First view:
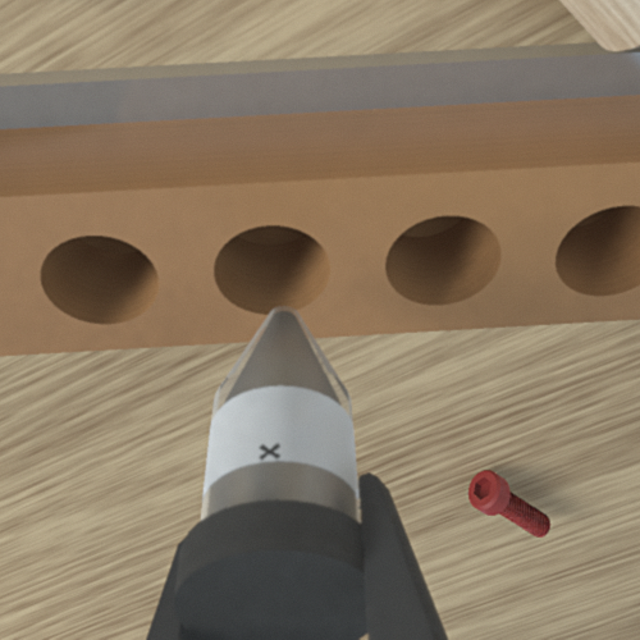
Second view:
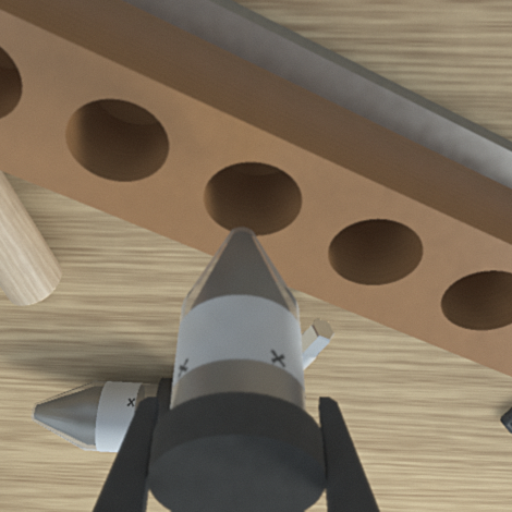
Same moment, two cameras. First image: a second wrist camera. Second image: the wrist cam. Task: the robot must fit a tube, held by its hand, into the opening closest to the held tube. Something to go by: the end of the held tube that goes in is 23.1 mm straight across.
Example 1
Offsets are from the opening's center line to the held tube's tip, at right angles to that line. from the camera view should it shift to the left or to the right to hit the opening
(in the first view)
to the left
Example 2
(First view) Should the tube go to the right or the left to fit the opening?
It should go to the left.
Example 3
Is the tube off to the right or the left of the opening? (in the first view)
It's off to the right.
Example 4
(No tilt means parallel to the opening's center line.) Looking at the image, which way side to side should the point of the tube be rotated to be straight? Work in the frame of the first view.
Left
